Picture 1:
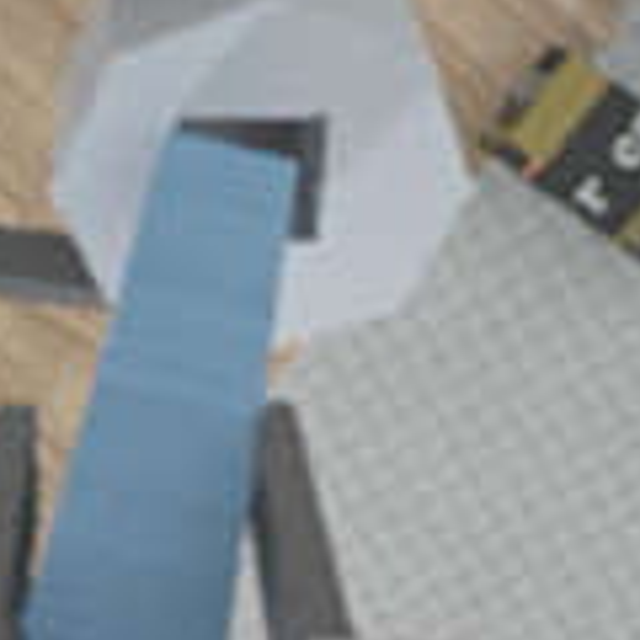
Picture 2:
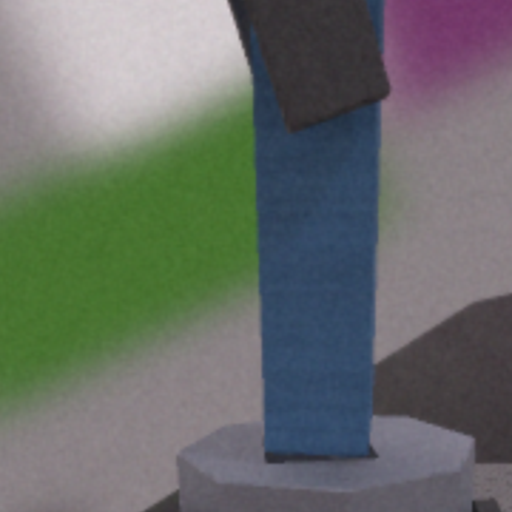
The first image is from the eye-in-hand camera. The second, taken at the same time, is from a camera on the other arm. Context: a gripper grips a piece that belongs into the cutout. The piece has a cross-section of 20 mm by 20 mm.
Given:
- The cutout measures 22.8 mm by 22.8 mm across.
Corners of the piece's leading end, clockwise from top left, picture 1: [172, 132], [290, 162], [260, 257], [148, 229]
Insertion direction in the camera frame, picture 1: [0.04, -0.61, 0.79]
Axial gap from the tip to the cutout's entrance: 3 mm
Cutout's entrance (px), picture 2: [317, 446]
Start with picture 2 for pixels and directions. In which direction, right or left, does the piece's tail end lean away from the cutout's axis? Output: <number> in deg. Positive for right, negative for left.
1
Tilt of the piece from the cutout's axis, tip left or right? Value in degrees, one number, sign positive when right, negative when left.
-1
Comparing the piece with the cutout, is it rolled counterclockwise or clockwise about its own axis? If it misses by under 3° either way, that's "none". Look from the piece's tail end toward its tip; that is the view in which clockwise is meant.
Clockwise
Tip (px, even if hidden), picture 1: [217, 196]
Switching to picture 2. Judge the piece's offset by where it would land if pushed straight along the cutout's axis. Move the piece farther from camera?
Yes
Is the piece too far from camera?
No
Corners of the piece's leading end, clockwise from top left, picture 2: [284, 418], [367, 421], [362, 456], [271, 452]
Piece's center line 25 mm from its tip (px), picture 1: [195, 294]
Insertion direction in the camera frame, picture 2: [0.03, 0.96, 0.26]
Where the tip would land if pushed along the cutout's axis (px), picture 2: [321, 452]
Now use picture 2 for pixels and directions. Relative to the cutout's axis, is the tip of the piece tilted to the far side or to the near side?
Far side
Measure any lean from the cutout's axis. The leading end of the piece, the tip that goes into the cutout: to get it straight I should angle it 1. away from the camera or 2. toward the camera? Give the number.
2
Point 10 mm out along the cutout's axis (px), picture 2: [316, 400]
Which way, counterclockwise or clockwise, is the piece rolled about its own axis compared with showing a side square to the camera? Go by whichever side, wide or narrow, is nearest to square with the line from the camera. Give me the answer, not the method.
Clockwise
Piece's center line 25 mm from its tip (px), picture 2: [321, 317]
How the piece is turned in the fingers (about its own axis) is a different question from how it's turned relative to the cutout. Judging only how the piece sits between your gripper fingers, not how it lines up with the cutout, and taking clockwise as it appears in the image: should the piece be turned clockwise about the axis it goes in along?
No
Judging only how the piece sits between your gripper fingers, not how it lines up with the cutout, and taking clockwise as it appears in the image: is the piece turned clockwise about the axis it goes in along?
Yes
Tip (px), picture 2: [321, 436]
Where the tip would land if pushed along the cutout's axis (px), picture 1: [216, 184]
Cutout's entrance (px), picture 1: [248, 182]
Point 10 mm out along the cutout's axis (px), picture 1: [253, 218]
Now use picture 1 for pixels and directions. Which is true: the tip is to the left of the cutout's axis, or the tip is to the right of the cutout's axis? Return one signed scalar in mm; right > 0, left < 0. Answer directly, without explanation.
-5
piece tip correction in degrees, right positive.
-9
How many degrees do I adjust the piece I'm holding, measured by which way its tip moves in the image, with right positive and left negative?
-9°
